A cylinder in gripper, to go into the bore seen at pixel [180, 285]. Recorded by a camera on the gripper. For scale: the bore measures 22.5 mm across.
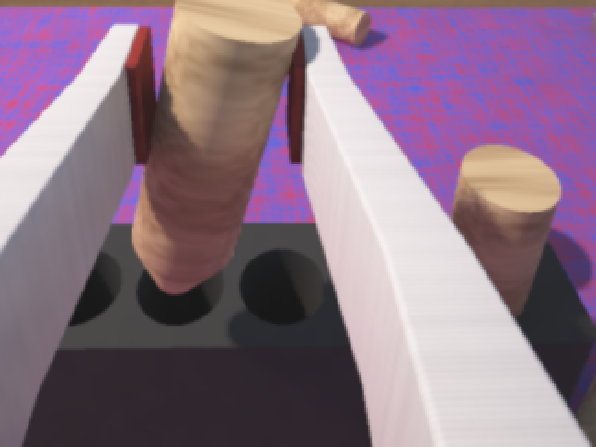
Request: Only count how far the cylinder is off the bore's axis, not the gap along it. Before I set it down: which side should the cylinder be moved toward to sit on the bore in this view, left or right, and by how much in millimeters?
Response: Right, 1 millimeter

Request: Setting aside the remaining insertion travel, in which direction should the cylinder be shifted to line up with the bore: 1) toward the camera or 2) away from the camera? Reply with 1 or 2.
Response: 2

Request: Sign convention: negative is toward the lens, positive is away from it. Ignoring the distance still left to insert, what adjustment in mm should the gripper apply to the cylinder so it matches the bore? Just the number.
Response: 13

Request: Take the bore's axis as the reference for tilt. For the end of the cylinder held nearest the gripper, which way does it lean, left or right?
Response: right
